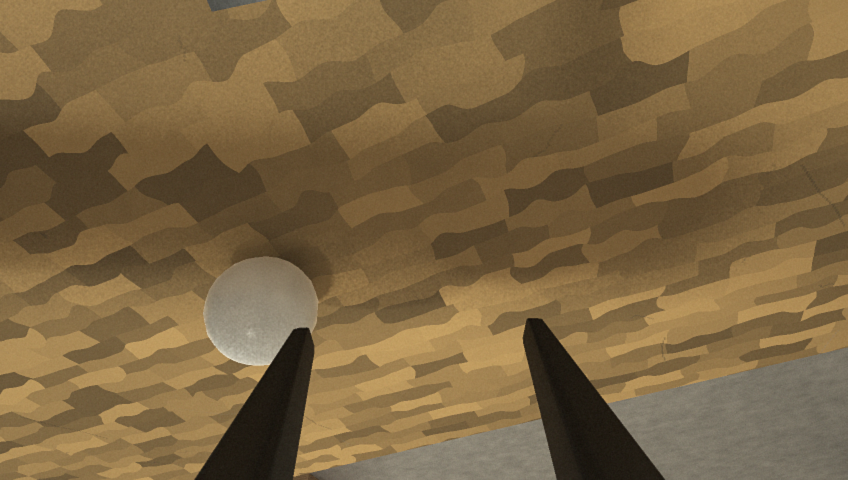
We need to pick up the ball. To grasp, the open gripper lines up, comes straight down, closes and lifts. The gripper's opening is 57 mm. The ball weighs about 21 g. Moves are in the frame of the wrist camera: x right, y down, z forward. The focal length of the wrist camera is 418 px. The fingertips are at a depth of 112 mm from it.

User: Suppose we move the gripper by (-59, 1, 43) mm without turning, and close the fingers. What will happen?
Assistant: It's held firmly, and lifts cleanly.
